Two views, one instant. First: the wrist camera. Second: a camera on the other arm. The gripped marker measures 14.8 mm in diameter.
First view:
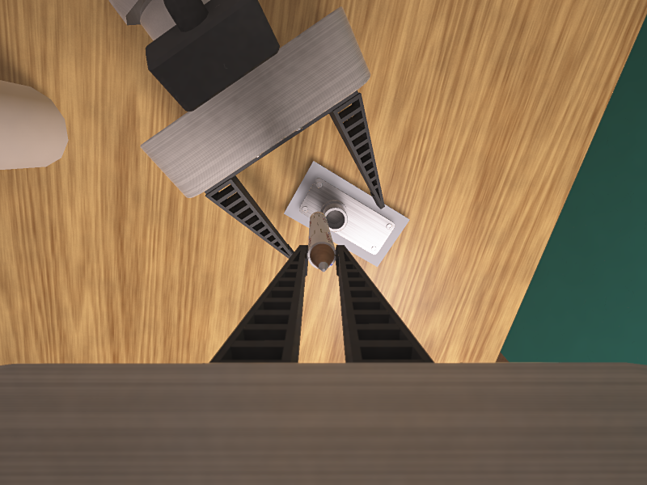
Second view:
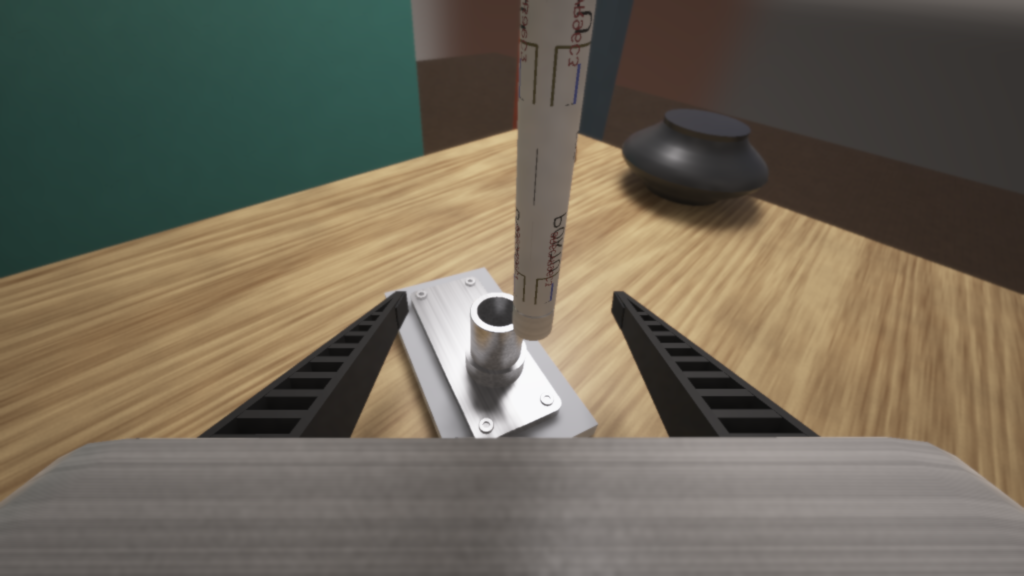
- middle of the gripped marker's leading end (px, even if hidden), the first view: (318, 219)
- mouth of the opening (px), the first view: (335, 219)
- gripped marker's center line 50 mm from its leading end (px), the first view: (319, 230)
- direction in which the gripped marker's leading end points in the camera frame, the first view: [-0.04, -0.23, 0.97]
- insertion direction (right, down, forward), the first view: [0.00, -0.29, 0.96]
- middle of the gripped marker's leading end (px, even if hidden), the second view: (532, 327)
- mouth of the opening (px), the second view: (498, 311)
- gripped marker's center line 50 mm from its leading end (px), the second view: (541, 210)
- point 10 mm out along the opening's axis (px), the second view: (499, 291)
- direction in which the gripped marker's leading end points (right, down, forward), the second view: [-0.02, 0.73, 0.68]
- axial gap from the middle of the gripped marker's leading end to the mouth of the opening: 0.6 mm
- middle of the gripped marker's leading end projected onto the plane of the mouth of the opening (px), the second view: (531, 328)
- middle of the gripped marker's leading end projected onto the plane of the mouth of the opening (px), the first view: (318, 219)
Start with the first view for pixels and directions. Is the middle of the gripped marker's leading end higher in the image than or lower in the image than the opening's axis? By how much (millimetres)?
higher, 0.3 mm
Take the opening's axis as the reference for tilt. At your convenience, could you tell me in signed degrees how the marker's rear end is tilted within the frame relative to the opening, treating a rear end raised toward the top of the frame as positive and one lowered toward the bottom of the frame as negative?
+3°
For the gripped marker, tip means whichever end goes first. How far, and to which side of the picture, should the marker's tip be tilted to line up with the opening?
2° to the right
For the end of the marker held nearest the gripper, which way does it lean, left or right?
right
